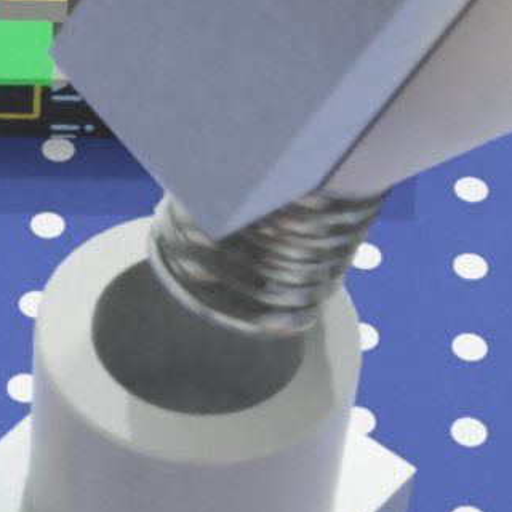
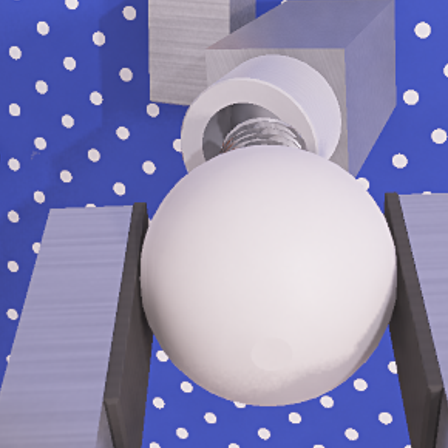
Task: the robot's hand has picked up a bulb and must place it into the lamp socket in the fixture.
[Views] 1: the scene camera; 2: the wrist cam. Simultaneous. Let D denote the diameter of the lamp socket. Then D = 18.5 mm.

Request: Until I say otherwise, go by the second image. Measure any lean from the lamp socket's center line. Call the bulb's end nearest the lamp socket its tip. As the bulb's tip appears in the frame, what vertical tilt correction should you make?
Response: Tip tilted down
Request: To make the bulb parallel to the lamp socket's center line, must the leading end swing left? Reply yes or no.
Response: No
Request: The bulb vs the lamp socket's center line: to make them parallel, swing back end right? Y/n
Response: No
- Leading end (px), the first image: [235, 274]
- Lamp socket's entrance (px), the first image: [199, 330]
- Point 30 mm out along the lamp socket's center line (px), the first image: [227, 77]
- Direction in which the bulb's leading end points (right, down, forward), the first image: [-0.33, 0.71, 0.62]
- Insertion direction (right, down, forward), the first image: [-0.05, 0.64, 0.77]
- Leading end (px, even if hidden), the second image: [263, 156]
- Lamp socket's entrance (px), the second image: [247, 149]
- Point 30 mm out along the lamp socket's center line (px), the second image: [190, 207]
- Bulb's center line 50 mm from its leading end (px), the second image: [270, 319]
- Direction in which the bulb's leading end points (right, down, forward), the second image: [-0.02, -0.42, 0.91]
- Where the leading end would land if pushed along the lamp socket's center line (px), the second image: [269, 150]
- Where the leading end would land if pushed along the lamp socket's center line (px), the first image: [231, 302]
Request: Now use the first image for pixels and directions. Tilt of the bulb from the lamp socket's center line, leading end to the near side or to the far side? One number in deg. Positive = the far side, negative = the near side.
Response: -10
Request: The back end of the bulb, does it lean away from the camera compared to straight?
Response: Yes
